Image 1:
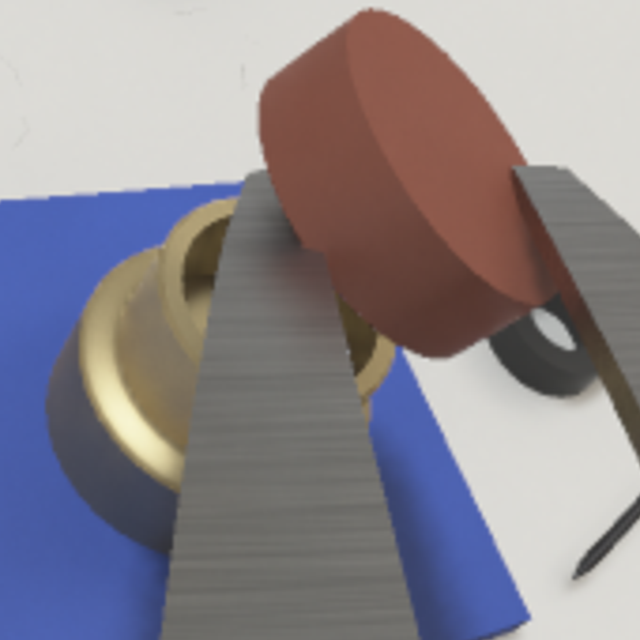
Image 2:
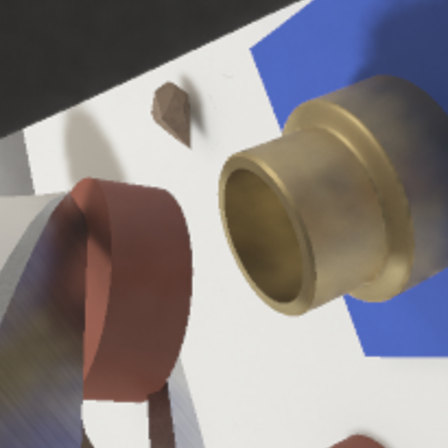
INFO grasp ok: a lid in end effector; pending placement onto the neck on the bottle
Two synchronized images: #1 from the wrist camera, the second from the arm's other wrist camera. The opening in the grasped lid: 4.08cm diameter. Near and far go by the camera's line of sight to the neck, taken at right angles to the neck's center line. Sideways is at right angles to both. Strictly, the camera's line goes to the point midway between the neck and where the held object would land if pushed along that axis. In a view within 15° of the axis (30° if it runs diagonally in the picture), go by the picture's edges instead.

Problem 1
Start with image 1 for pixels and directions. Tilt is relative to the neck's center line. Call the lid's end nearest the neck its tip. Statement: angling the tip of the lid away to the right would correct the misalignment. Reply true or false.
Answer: true
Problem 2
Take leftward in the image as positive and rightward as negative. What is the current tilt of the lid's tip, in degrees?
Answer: 18°
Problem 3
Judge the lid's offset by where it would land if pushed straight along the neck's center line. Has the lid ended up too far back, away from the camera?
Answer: No
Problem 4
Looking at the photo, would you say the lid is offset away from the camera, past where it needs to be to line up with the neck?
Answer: No
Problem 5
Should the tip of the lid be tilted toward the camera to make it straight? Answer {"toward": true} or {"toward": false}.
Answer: {"toward": false}
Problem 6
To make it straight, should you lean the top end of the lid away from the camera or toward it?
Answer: toward
